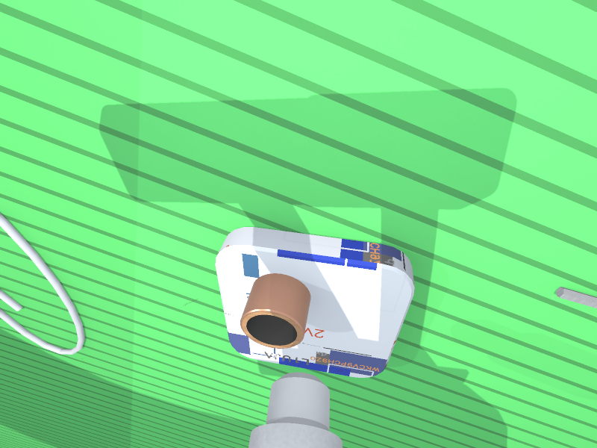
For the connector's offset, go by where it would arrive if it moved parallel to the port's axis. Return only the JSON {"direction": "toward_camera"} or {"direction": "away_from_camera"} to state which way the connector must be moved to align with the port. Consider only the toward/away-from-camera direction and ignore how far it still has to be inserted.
{"direction": "away_from_camera"}

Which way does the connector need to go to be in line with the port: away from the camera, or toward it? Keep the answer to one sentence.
It needs to go away from the camera.

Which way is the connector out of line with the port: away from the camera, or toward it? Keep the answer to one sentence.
It is out of line toward the camera.

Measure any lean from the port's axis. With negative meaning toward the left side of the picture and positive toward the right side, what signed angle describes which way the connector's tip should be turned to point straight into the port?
+4.8°

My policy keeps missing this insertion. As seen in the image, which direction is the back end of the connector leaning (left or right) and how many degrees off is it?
Right, 4.8 degrees

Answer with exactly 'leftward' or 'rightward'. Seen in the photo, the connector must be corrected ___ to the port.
leftward

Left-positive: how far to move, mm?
12 mm

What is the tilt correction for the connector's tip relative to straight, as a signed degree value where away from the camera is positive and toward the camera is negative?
+1.9°

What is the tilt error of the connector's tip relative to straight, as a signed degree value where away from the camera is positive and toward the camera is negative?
-1.9°
